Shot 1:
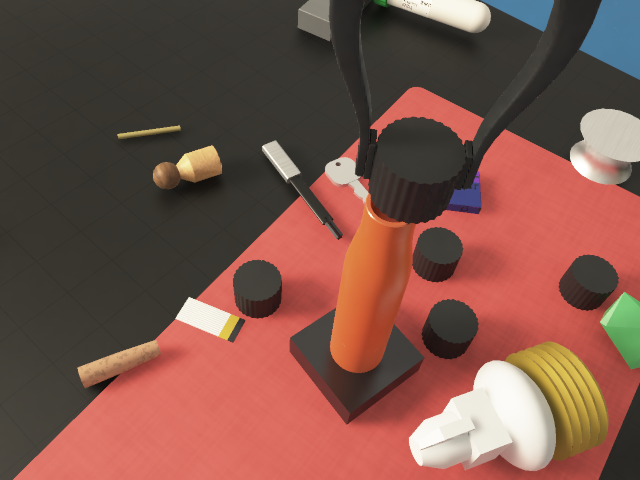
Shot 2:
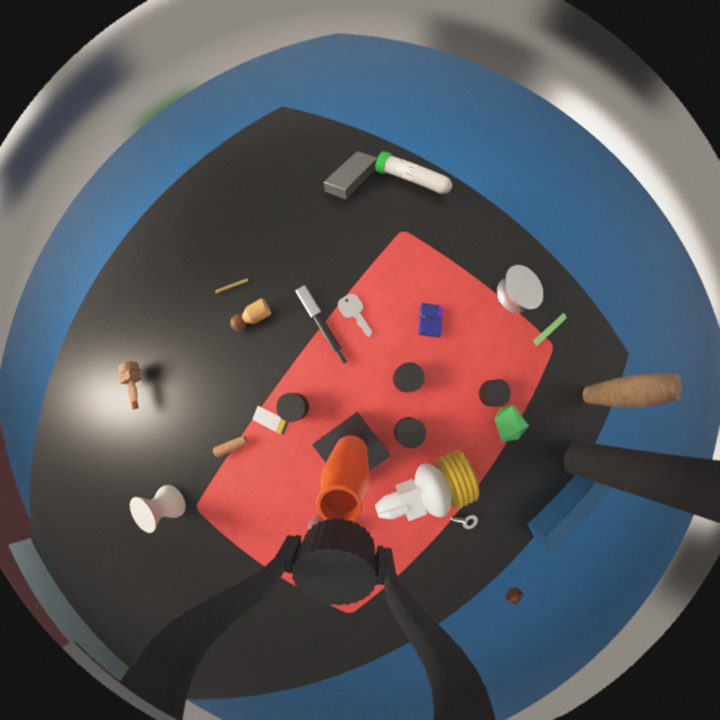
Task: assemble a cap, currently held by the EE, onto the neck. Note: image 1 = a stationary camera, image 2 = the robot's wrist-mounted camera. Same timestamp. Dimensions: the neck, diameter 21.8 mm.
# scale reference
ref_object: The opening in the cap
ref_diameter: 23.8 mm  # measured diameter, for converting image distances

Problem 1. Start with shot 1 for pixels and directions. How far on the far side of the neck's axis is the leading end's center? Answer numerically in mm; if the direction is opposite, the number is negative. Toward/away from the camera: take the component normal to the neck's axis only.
-9.4

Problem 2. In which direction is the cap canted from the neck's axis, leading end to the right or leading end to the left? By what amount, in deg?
left, 1°

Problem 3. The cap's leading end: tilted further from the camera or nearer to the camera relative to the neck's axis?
further
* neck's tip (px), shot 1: (393, 204)
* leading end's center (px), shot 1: (409, 190)
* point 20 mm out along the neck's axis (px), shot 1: (401, 169)
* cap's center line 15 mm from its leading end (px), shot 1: (417, 162)
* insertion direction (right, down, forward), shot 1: [-0.06, 0.58, 0.81]
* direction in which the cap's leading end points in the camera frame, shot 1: [-0.06, 0.55, 0.83]
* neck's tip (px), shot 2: (338, 506)
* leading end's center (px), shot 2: (338, 546)
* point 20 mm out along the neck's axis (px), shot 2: (334, 525)
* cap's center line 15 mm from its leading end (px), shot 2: (335, 568)
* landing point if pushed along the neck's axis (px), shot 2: (342, 524)
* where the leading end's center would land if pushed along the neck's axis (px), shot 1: (399, 225)
